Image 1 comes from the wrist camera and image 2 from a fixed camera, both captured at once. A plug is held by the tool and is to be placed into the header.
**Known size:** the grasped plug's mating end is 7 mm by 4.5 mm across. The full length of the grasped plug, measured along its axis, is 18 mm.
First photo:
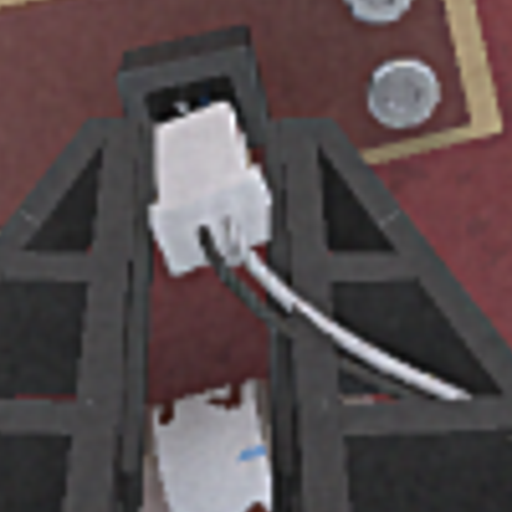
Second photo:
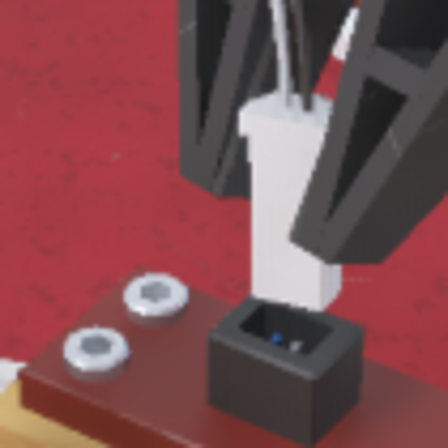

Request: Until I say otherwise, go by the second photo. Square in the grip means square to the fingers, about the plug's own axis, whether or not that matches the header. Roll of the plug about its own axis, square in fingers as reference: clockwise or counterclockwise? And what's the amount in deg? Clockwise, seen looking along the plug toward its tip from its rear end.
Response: counterclockwise, 21.3°
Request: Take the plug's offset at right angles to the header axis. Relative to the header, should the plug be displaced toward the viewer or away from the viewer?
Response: Toward the viewer
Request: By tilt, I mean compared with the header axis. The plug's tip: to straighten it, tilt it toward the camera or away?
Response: Away, by 6.6°.
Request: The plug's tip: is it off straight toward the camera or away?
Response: Toward, by 6.6°.
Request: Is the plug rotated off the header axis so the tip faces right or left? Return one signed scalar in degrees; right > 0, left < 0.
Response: +1.8
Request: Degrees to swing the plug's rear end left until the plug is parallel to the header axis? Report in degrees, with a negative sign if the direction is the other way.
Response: -1.8
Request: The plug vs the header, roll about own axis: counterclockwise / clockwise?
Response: counterclockwise
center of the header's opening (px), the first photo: (193, 110)
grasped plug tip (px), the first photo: (196, 137)
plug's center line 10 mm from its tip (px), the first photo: (206, 182)
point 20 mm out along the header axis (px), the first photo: (185, 187)
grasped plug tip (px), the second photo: (296, 294)
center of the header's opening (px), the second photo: (286, 328)
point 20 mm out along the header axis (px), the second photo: (293, 142)
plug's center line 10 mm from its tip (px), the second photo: (296, 195)
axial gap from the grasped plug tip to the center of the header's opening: 3 mm
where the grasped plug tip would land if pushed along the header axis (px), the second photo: (295, 319)
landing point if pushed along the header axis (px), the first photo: (197, 127)
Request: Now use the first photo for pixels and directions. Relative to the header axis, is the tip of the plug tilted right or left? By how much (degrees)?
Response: left, 6.2°
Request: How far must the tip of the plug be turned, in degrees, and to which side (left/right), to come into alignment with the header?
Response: 6.2 degrees, right
